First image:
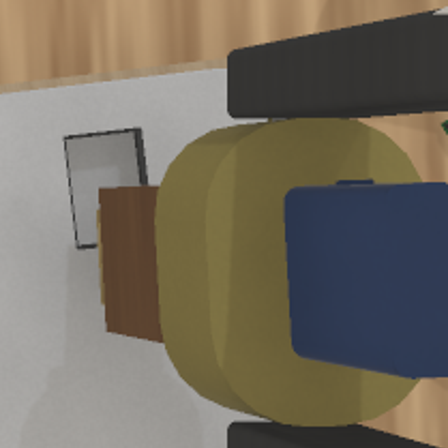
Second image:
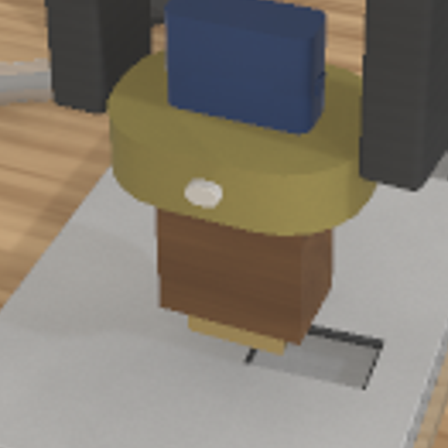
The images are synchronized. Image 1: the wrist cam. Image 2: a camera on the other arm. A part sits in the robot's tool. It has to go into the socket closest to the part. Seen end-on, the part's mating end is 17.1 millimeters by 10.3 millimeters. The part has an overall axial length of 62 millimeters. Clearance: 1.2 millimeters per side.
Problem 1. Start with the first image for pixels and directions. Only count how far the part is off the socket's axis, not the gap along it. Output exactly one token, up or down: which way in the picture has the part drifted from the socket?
down

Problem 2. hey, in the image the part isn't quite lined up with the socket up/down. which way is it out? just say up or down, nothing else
down

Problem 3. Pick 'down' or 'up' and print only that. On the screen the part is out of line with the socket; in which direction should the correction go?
up

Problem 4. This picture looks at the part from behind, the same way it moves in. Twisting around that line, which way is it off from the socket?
Clockwise.

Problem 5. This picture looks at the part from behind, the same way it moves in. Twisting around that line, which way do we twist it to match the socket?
Counterclockwise.

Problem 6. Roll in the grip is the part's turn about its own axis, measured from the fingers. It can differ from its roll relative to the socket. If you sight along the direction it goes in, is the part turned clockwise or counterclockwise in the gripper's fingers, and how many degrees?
Counterclockwise, 3 degrees

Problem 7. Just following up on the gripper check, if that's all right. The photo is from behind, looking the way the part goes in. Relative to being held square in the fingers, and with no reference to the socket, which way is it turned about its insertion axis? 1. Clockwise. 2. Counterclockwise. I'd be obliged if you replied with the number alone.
2

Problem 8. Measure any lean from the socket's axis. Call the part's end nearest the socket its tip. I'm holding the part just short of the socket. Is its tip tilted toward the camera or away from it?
Toward the camera.

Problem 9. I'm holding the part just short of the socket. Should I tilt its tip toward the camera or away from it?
Away from the camera.

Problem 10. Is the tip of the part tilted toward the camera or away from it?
toward

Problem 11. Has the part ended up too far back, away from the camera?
Yes

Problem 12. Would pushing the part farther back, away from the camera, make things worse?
Yes
